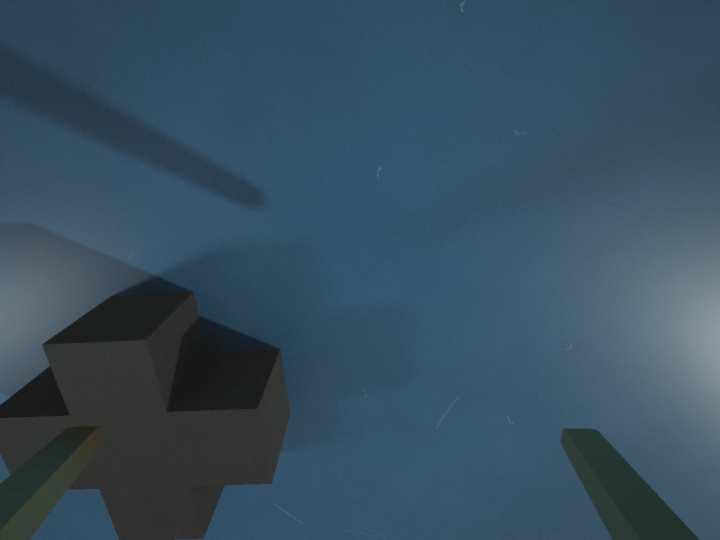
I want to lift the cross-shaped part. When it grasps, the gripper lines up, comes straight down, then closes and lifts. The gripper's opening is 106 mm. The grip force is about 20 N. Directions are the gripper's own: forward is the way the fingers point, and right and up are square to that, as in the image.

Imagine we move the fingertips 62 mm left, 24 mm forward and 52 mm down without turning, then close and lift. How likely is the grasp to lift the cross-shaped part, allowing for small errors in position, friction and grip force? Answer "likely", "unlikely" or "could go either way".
could go either way

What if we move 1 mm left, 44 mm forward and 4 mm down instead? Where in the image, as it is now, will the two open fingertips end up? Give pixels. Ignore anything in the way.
(182, 345) and (497, 344)
